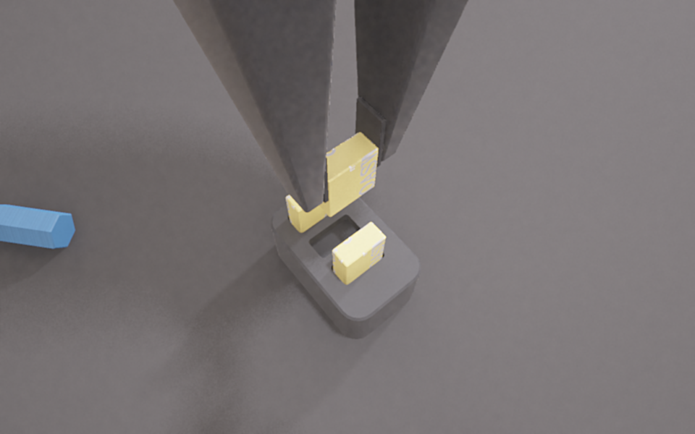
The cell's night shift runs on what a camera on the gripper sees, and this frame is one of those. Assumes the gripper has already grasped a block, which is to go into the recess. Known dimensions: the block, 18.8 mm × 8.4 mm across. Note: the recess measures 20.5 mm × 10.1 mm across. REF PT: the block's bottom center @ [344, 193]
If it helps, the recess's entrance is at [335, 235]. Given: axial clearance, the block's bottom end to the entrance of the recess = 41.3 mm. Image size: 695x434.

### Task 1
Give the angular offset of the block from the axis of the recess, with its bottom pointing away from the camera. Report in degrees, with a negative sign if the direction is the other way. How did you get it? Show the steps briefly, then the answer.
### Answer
If it were straight, the block would be seen about 32° from end-on
It's seen about 32° from end-on
Its top leans 32 - 32 = 0°
Answer: 0
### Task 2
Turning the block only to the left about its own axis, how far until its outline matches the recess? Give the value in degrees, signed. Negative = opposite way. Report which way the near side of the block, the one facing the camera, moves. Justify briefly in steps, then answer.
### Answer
Across its bottom, its midline runs from [322, 208] to [365, 178]
Matched to the recess, that would run from [322, 208] to [365, 178]
So it's rolled about 0°
Answer: 0
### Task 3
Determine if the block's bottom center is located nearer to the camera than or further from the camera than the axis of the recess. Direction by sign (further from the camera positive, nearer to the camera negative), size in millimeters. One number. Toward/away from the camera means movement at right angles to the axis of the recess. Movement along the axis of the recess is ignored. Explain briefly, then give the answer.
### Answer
Bottom at [344, 193], recess at [335, 235]
Gap along the axis ≈ 41.3 mm
Pushed straight in, it lands at [343, 247]
Its miss has a component of 12.1 px nearer to the camera
Scale that way ≈ 2.24 px/mm
Offset = 12.1 / 2.24 = 5.4 mm
Answer: -5.4
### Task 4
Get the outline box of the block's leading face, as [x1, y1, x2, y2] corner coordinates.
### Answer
[315, 171, 373, 216]
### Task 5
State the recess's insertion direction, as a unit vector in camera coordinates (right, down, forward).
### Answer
[-0.01, 0.48, 0.88]
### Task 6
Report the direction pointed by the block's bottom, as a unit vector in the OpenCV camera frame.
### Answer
[-0.01, 0.49, 0.87]
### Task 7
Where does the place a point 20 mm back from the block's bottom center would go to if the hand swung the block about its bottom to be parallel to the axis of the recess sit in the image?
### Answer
[345, 156]
